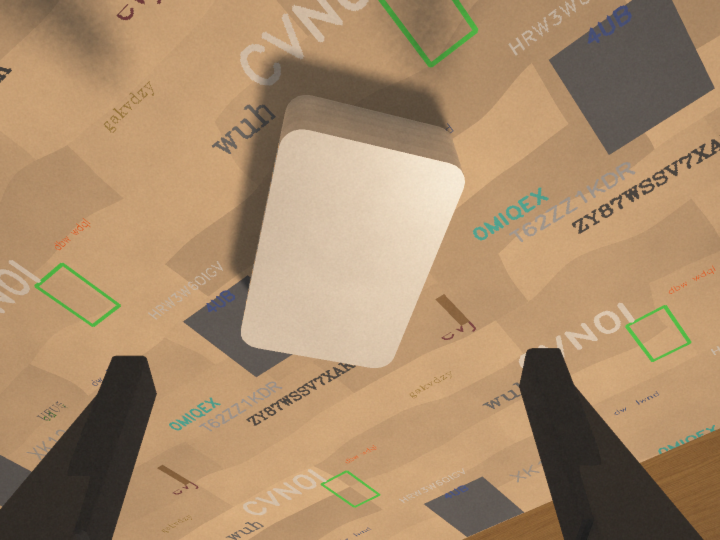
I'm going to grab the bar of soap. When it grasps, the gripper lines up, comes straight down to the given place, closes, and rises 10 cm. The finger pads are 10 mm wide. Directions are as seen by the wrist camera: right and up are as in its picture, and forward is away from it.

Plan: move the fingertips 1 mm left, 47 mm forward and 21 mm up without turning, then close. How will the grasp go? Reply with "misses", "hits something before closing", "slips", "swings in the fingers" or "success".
misses
